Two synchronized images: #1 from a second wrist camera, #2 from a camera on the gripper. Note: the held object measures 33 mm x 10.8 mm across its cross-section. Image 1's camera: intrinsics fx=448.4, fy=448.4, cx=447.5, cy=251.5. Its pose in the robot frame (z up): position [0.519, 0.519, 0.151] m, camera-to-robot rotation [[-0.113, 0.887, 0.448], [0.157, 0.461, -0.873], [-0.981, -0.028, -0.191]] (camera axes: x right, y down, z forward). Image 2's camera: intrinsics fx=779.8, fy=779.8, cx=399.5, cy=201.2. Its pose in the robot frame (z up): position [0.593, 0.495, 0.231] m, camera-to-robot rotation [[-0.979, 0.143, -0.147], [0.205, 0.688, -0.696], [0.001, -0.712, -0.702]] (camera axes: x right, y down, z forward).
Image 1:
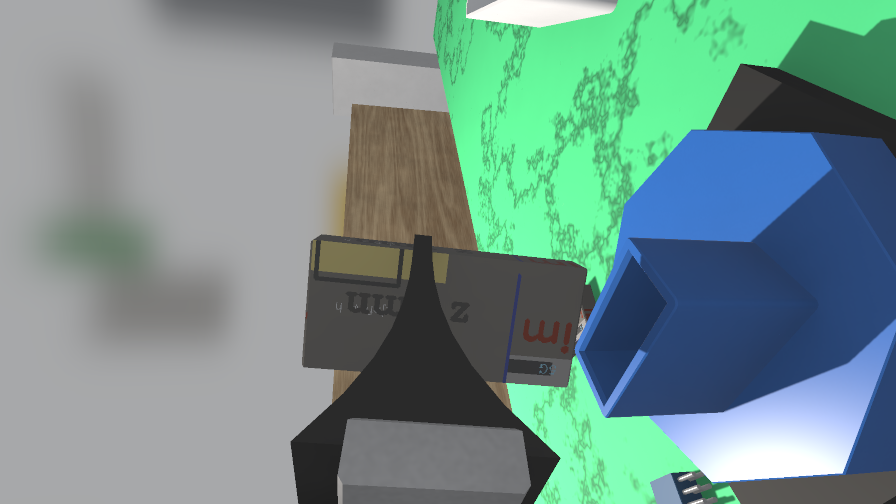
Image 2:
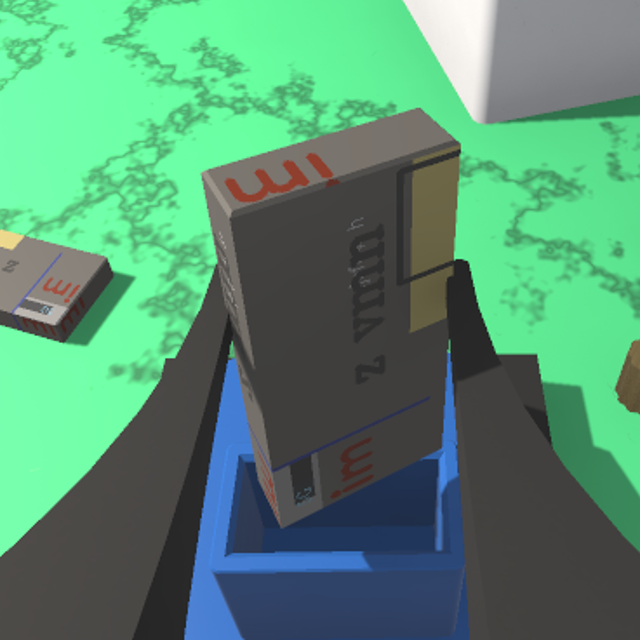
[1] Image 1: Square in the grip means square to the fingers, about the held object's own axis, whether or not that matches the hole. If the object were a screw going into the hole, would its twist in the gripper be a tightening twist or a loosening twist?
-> It would be a loosening twist of 29 degrees.
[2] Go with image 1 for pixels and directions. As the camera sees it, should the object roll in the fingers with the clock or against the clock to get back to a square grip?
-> with the clock
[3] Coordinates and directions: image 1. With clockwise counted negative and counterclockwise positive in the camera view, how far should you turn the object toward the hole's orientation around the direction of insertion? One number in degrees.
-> -29°
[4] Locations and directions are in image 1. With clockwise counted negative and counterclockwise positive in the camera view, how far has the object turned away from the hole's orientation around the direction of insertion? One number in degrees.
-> +29°
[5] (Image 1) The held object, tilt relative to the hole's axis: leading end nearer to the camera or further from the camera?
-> Nearer
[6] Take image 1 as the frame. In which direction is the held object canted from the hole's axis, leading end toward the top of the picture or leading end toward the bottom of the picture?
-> Down
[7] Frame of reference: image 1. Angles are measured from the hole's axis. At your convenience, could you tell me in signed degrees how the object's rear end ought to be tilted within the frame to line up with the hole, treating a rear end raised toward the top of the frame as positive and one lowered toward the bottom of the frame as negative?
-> -5°
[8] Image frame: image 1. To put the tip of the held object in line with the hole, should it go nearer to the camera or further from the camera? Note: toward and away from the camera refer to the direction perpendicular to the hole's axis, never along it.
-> Further
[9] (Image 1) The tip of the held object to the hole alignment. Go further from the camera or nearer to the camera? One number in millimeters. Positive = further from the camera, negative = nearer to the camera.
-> 2.1
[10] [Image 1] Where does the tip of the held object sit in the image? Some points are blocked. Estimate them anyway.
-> (571, 323)
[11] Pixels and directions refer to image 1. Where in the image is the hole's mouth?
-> (615, 330)
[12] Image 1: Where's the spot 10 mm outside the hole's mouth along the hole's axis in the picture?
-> (583, 331)
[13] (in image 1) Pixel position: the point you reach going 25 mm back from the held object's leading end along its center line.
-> (482, 314)
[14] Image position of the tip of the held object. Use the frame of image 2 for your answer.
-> (352, 465)
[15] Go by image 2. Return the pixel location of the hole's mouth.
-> (340, 501)
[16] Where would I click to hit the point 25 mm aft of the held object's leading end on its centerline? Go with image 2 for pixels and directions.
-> (347, 379)
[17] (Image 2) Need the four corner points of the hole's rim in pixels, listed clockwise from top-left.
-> (243, 459), (439, 456), (444, 547), (231, 550)
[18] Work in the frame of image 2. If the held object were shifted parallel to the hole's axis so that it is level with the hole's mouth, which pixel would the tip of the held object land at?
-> (355, 500)
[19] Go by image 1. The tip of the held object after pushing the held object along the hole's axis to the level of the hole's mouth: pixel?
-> (619, 322)
